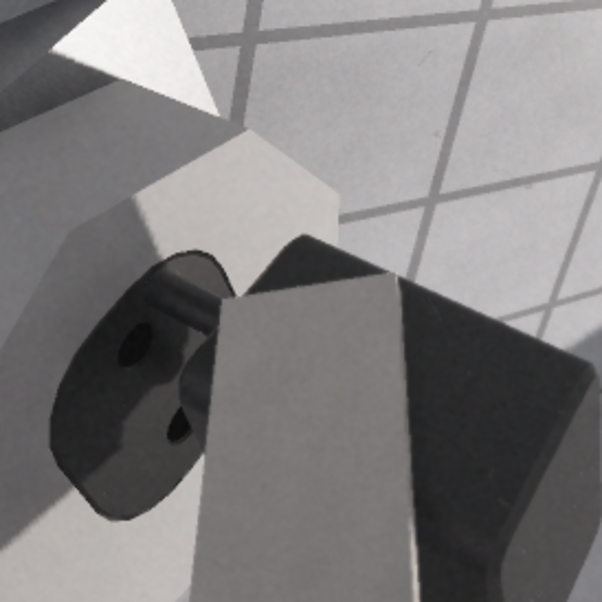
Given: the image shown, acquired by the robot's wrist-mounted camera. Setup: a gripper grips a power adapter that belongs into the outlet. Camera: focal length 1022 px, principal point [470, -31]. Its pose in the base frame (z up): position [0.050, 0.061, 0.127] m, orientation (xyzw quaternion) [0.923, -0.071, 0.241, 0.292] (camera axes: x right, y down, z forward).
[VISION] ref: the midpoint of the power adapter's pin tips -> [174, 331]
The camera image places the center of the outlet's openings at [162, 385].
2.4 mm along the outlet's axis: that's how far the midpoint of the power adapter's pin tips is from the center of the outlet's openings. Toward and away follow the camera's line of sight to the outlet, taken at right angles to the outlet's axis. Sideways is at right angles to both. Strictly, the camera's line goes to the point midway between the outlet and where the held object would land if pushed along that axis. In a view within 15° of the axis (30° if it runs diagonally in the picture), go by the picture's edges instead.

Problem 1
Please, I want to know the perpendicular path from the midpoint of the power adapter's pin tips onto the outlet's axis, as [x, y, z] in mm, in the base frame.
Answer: [-1.8, -9.3, 1.9]
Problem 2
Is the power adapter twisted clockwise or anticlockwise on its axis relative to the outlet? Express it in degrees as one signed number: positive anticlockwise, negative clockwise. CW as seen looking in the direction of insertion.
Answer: -3.3
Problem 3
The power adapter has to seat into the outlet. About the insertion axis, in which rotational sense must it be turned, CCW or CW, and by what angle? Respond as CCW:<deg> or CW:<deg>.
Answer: CCW:3.3
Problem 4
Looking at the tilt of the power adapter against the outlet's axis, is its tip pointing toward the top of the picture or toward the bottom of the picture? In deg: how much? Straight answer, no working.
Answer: 0.1 degrees up
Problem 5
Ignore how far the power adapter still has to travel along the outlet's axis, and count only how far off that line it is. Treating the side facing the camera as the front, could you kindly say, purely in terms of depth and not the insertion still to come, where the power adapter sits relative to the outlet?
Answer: In front of it
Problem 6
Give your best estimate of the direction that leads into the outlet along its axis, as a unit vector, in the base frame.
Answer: [-0.50, -0.08, -0.86]
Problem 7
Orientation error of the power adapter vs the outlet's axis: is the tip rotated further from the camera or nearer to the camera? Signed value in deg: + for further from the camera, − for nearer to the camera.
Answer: -0.9
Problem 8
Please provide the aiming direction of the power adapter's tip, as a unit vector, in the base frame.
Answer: [-0.51, -0.06, -0.86]
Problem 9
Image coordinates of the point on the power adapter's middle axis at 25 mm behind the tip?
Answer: [335, 419]
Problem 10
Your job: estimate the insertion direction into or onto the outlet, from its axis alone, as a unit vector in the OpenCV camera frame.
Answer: [-0.86, -0.23, 0.46]
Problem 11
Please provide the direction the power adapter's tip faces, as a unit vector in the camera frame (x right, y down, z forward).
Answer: [-0.86, -0.24, 0.44]
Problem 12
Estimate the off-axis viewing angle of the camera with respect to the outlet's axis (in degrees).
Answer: 56.4
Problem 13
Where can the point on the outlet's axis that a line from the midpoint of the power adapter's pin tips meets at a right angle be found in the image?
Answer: [176, 393]
